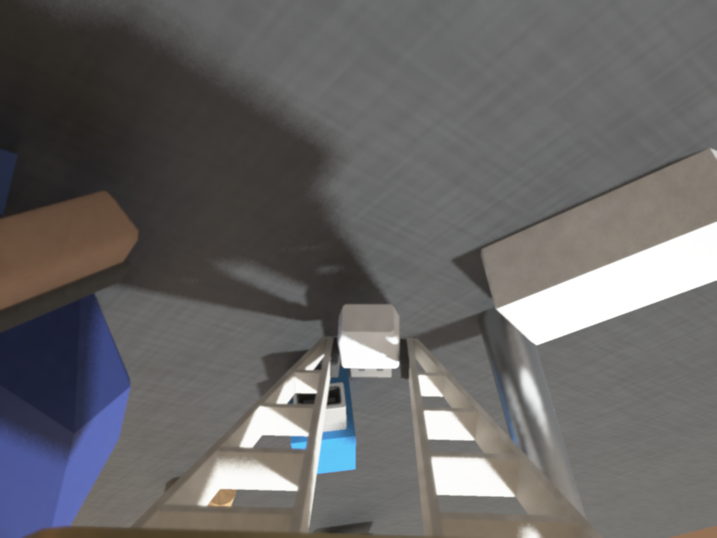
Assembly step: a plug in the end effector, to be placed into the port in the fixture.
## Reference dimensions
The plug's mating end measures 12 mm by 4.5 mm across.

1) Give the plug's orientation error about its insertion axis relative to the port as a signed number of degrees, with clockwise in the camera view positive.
8°
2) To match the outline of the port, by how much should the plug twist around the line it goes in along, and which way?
Anticlockwise, 8°.
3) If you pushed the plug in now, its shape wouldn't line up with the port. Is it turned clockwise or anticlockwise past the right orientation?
It's turned clockwise past it.
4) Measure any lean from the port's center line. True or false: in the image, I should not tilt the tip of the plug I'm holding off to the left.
False
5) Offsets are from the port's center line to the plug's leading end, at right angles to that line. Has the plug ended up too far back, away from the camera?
Yes
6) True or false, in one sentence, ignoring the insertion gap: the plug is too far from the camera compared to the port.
True, it is too far from the camera.
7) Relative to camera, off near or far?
Far
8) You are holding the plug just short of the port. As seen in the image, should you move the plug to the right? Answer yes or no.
No
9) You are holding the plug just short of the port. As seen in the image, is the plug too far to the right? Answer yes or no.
Yes
